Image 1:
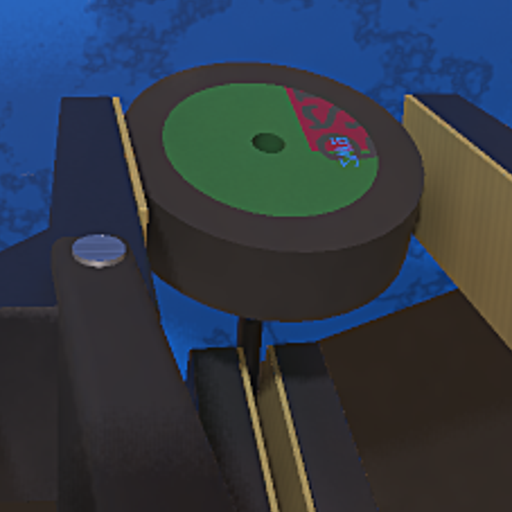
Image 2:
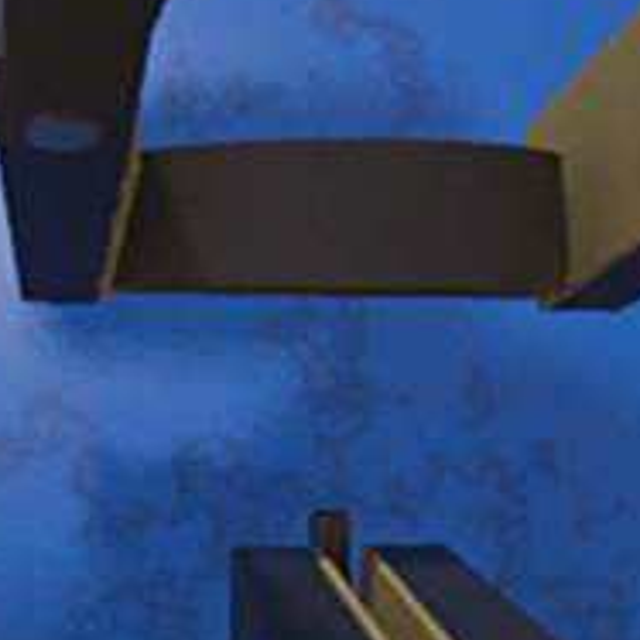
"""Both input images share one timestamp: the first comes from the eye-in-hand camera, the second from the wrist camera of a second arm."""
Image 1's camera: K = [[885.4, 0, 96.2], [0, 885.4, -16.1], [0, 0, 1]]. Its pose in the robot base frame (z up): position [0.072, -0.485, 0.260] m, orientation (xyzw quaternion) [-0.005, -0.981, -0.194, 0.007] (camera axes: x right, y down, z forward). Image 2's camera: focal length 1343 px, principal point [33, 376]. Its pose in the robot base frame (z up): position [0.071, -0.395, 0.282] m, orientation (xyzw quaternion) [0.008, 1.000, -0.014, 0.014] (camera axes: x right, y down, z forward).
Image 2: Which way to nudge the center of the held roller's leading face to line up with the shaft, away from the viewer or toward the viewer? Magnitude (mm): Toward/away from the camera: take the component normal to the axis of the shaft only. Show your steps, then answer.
Image 2: leading end at [323, 295], shaft at [329, 510]
Image 1: leading end at [258, 212], shaft at [250, 313]
Let g be the gap along the axis, d the offset away from image 2's camera, and s the offset to the right in image 2
s ≈ 0.0 mm
In image 2 it looks 20.1 mm out along the axis: 1.0 g + 0.06 d = 20.1
In image 1 it looks 13.9 mm out along the axis: 0.75 g + 0.66 d + 0.03 s = 13.9
Solving: g = 20.2 mm, d = -1.9 mm
So: 1.9 mm away
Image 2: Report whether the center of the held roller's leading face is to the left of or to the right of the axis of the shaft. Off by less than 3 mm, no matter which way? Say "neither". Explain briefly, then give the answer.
Leading end at [323, 295], shaft at [329, 510]
Gap along the axis ≈ 20.3 mm
Pushed straight on, it lands at [329, 511]
Its miss has a component of 0.0 px to the left
Scale that way ≈ 10.85 px/mm
Offset = 0.0 / 10.85 = 0.0 mm
So: neither
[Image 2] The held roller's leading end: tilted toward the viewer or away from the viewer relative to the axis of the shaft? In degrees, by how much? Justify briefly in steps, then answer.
Leading end at [323, 295]
10 mm back along its center line: [326, 188]
If it were straight, that would be at [321, 190]
The difference has a component of 1.9 px toward the viewer
At about 1.86 px/mm, that's 1.9 / 1.86 = 1.0 mm
Its rear end leans asin(1.0 / 10) = 6° that way, so its leading end points away from the viewer
So: 6 degrees away
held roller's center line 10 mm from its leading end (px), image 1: [266, 157]
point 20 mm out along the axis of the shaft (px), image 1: [258, 205]
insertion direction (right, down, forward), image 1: [0.01, 0.93, 0.37]
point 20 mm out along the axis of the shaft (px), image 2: [324, 300]
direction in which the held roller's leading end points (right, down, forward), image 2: [-0.01, 1.00, 0.07]
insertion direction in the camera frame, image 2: [0.02, 1.00, -0.04]
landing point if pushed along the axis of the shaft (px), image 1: [250, 323]
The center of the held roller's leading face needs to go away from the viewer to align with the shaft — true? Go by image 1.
yes
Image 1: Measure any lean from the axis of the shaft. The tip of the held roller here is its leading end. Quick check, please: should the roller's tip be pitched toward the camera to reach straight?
Yes
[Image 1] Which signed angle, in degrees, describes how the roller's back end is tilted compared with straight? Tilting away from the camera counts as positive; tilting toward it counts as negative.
-6°
